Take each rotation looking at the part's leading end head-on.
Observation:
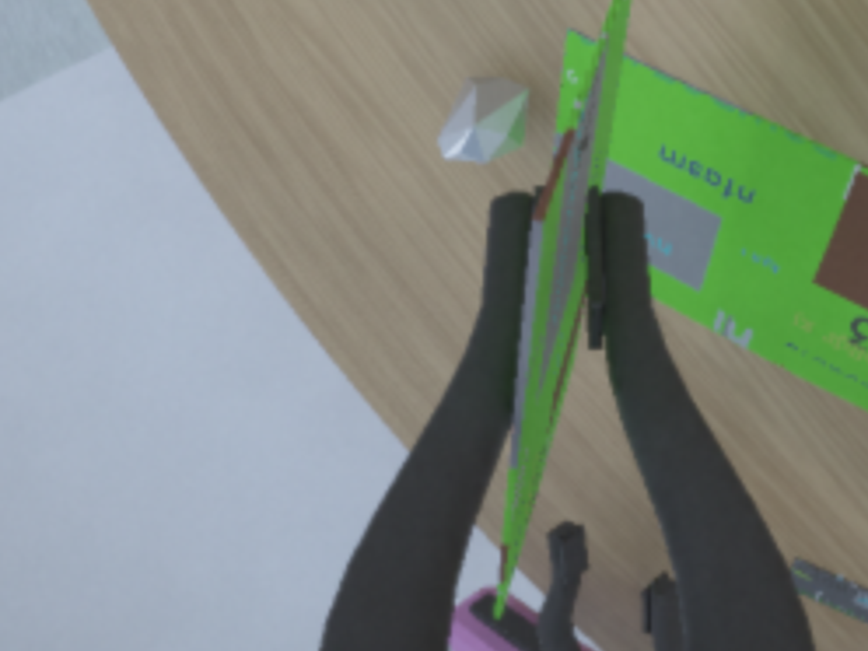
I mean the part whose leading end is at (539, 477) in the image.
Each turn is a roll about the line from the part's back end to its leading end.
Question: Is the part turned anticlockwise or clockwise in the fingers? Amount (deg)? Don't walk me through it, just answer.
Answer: Anticlockwise, 12°
